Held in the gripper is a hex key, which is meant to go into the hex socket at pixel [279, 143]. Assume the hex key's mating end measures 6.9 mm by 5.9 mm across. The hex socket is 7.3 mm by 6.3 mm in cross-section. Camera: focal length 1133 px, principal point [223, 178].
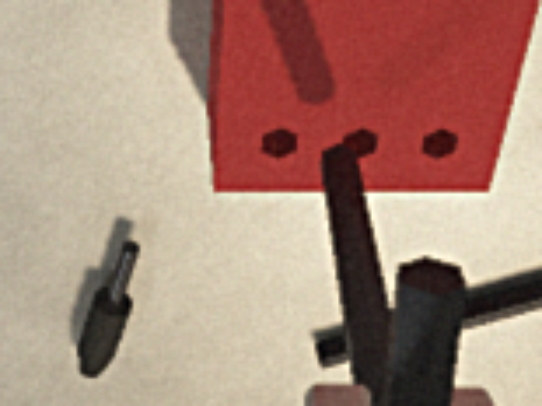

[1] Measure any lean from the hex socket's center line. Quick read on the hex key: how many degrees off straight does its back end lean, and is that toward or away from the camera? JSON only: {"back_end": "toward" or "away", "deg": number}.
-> {"back_end": "toward", "deg": 13.9}

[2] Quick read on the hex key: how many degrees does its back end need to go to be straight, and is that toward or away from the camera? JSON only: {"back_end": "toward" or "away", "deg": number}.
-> {"back_end": "away", "deg": 13.9}

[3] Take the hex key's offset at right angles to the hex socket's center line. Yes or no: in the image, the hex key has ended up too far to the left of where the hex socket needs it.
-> No

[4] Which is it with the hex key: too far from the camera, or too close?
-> Too close to the camera, 1.9 mm.

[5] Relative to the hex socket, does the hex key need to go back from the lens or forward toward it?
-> Back from the lens, 1.9 mm.

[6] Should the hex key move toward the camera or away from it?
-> away
